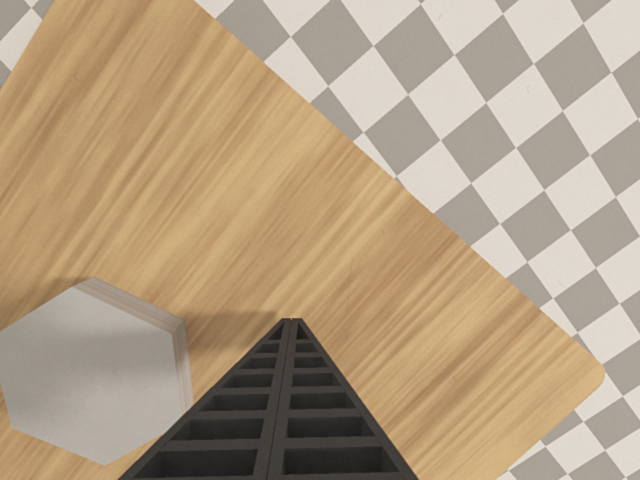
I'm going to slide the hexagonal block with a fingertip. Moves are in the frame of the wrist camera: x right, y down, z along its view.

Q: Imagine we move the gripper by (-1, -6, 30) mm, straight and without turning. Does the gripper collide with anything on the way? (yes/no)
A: yes
